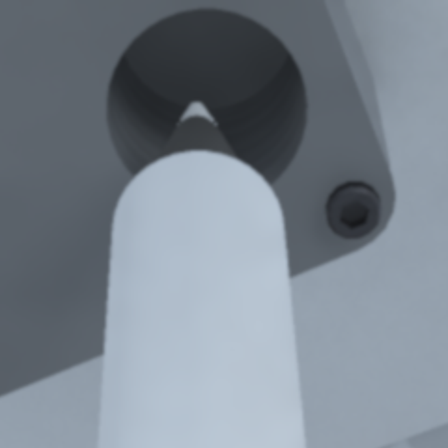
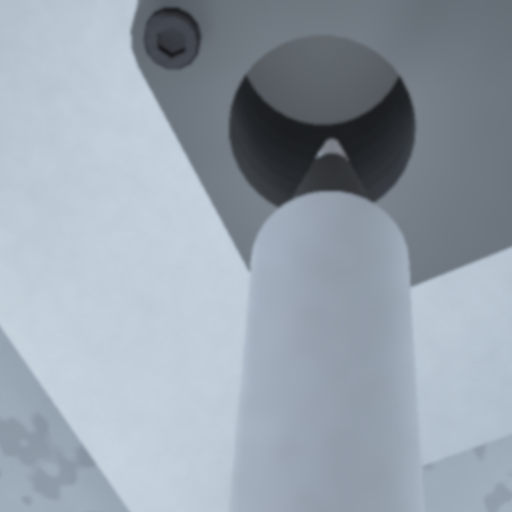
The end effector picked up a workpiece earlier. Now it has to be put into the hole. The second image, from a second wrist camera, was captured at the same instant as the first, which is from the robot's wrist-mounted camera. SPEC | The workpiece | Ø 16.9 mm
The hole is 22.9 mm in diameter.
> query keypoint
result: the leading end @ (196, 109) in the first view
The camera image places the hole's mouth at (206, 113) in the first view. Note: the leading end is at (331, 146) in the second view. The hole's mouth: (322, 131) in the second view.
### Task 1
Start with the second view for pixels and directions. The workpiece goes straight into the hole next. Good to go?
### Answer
Yes. It's lined up and straight, so guide it straight in.
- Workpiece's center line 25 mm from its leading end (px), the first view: (198, 216)
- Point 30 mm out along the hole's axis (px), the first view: (207, 242)
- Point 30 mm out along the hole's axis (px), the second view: (321, 254)
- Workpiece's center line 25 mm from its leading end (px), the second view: (330, 248)
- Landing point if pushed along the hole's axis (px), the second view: (331, 139)
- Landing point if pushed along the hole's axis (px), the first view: (196, 103)
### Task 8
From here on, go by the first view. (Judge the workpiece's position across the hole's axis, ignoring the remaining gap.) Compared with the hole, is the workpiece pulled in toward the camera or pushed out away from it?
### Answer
Pulled in
